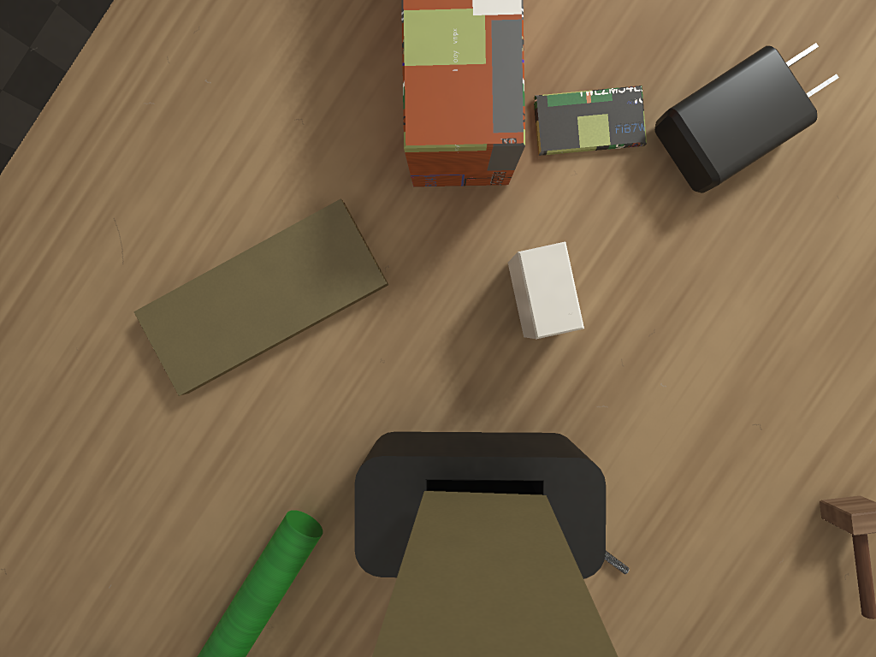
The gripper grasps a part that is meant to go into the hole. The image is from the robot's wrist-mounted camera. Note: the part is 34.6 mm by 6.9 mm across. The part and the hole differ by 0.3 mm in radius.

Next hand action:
Swing the part's back end 3° right, pivoting on its tip. Shift the part 0.7 mm right and 0.7 mm toward the camera. Then push it straight in.
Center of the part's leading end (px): [484, 504]
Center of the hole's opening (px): [484, 493]
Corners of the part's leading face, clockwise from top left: [424, 490], [546, 495], [545, 519], [424, 514]
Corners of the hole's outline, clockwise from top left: [426, 480], [543, 481], [543, 506], [426, 504]
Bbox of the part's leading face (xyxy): [424, 490, 546, 519]
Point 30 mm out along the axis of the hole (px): [493, 533]
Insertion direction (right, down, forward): [0.02, -0.01, 1.00]
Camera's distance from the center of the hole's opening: 16.3 cm
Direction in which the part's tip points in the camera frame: [0.07, 0.01, 1.00]
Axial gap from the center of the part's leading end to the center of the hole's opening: 7.9 mm
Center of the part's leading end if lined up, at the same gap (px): [486, 502]
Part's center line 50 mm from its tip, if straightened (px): [503, 597]
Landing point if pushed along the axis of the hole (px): [482, 495]
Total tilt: 3°
